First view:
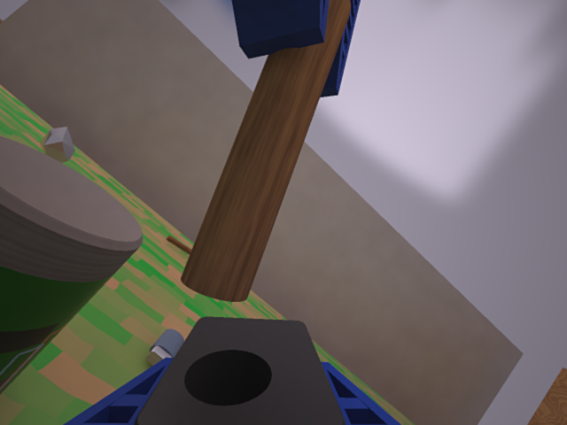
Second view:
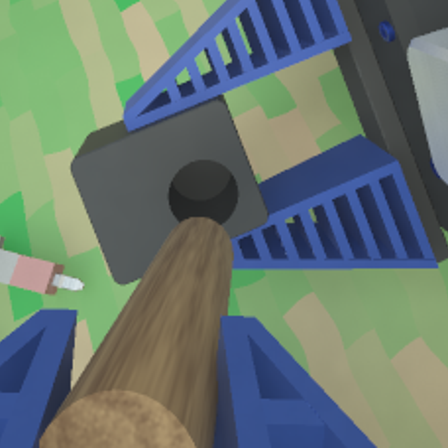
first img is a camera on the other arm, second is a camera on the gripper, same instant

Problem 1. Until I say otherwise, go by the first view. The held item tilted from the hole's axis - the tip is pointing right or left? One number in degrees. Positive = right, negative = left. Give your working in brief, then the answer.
Tip at x=215, y=286
50 mm back along its center line: x=293, y=78
If it were straight, that would be at x=236, y=57
The difference has a component of 59.6 px right
At about 4.49 px/mm, that's 59.6 / 4.49 = 13.3 mm
Its rear end leans asin(13.3 / 50) = 15° that way, so its tip points left
Answer: -15

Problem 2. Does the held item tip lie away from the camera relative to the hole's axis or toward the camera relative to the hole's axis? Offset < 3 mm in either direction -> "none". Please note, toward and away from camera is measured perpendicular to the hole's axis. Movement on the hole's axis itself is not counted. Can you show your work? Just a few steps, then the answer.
The first view: tip at x=215, y=286, hole at x=229, y=372
The second view: tip at x=198, y=254, hole at x=203, y=195
Let g be the gap along the axis, d the offset away from the first view's camera, and s the offset to the right in the first view
s ≈ -4.4 mm
In the first view it looks 15.2 mm out along the axis: 0.85 g + 0.53 d + 0.02 s = 15.2
In the second view it looks -2.3 mm across the axis (right is positive): -0.93 d - 0.37 s = -2.3
Solving: g = 15.4 mm, d = 4.2 mm
Answer: Away

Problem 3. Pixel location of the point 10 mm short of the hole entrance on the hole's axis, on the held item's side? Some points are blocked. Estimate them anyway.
x=234, y=321

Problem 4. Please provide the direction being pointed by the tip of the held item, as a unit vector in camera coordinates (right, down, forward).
[-0.34, 0.94, -0.09]

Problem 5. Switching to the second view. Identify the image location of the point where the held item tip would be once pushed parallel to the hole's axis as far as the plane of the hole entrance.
x=196, y=220

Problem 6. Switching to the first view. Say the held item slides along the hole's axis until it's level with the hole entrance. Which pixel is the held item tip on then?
x=208, y=360

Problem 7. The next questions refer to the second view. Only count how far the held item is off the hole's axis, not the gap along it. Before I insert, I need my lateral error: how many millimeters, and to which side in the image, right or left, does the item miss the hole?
2.2 mm, left

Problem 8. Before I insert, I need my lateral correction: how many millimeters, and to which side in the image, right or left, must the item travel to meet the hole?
2.2 mm, right

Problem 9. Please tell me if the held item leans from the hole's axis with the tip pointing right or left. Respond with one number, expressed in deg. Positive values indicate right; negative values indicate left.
6

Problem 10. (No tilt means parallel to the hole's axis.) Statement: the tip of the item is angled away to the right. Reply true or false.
true
